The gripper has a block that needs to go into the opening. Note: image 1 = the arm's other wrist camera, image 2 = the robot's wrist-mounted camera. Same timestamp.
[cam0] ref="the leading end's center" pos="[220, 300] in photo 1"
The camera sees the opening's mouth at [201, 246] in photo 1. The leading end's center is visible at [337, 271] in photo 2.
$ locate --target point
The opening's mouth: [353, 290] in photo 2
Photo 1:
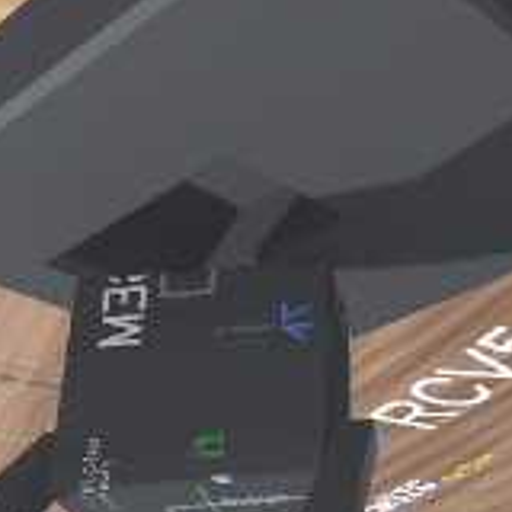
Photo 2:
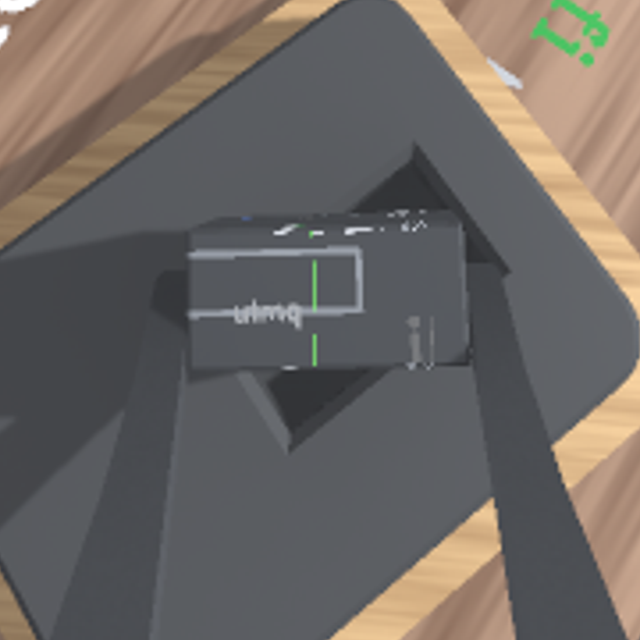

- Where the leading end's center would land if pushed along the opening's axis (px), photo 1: [223, 254]
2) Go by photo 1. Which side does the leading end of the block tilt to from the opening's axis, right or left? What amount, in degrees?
Right, 1 degree
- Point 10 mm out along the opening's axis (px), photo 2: [353, 289]
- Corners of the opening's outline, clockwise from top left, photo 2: [211, 313], [412, 157], [494, 268], [289, 435]
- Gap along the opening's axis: 7.6 mm
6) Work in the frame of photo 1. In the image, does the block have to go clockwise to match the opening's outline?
No.
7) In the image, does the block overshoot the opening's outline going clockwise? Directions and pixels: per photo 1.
Yes.
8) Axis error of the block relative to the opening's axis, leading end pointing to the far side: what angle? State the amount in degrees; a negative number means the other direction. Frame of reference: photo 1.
+7
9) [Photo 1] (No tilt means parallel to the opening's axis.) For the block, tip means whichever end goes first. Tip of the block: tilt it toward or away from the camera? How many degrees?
Toward, 7°
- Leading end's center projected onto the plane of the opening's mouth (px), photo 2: [338, 273]
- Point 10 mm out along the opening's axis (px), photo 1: [197, 307]
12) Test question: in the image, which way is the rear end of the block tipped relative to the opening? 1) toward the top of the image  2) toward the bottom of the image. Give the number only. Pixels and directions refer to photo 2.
2
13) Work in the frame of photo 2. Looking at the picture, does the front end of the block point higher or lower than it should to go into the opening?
higher
